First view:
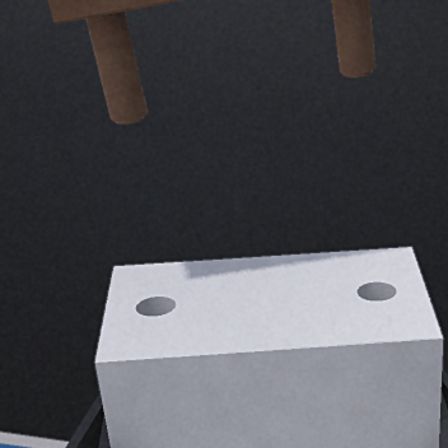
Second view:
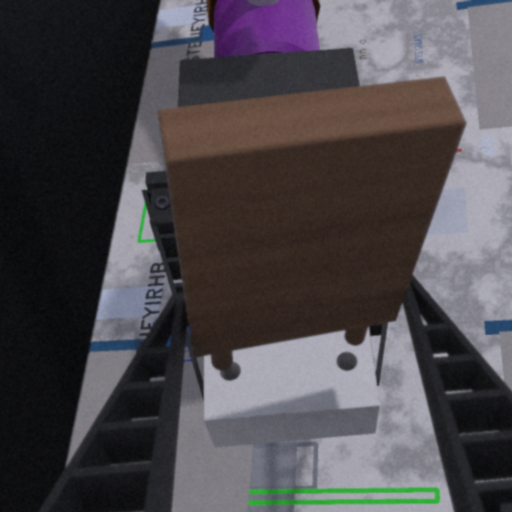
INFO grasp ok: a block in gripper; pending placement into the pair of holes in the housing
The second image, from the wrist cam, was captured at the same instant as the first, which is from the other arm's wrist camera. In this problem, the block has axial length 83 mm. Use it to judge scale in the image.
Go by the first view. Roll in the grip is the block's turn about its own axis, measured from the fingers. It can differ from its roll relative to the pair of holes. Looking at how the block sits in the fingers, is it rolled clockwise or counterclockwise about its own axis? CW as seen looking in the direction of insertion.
Counterclockwise

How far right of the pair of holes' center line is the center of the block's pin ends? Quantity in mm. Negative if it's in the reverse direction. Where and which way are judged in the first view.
-0.9

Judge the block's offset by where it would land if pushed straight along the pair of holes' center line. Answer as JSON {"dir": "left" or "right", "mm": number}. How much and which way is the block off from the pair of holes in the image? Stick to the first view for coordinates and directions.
{"dir": "left", "mm": 0.9}

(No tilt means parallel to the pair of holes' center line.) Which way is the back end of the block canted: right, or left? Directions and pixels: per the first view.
It's canted left.

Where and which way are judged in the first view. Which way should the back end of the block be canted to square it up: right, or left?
It should be canted right.

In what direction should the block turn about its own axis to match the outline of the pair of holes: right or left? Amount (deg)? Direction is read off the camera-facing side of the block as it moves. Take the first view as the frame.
Left, 9°

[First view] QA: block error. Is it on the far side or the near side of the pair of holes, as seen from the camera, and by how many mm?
Far side, 9.0 mm

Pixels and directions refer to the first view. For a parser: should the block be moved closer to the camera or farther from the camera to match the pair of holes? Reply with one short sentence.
It should be moved closer to the camera.
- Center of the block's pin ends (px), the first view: [245, 95]
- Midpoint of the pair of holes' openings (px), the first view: [266, 298]
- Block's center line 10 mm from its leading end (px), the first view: [233, 25]
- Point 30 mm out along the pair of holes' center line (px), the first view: [253, 108]
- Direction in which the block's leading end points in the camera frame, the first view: [0.13, 0.82, 0.55]
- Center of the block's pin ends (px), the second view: [289, 349]
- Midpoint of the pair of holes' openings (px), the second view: [288, 366]
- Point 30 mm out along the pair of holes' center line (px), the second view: [283, 316]
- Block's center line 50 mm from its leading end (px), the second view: [301, 235]
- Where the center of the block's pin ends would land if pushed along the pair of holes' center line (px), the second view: [294, 394]
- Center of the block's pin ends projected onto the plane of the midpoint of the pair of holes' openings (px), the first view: [258, 272]
